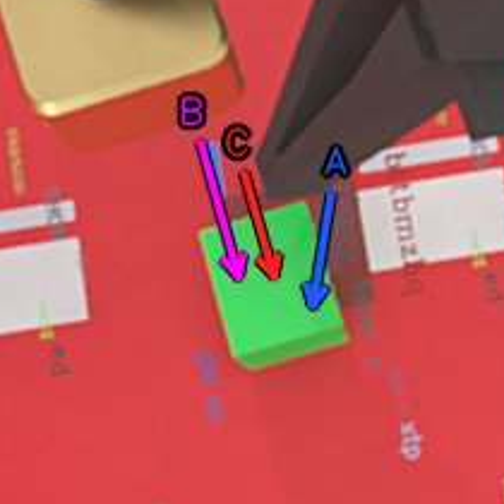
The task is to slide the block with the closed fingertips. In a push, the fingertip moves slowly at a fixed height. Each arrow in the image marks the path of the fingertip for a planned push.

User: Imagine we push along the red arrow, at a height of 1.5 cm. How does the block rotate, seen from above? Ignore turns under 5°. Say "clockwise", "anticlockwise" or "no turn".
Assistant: no turn
